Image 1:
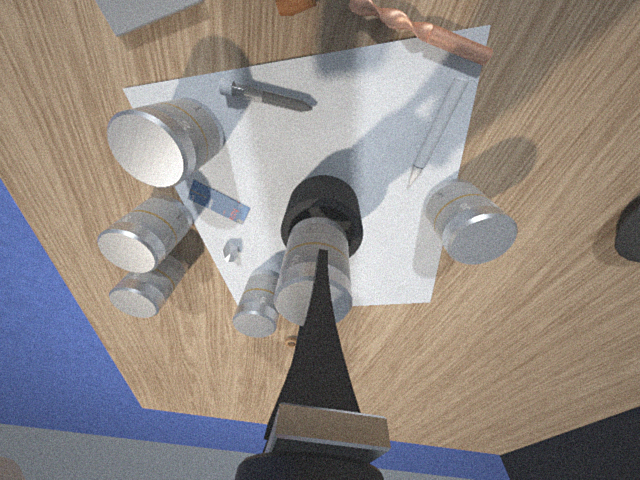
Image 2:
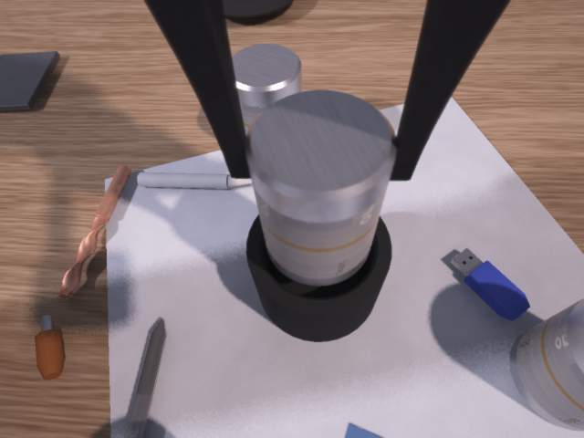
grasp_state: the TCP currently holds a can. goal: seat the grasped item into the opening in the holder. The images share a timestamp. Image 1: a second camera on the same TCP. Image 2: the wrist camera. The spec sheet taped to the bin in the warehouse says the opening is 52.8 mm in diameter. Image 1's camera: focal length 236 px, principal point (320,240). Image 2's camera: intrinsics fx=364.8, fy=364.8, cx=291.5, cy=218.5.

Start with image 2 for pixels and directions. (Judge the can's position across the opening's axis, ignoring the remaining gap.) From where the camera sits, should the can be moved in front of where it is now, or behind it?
behind
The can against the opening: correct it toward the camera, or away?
away
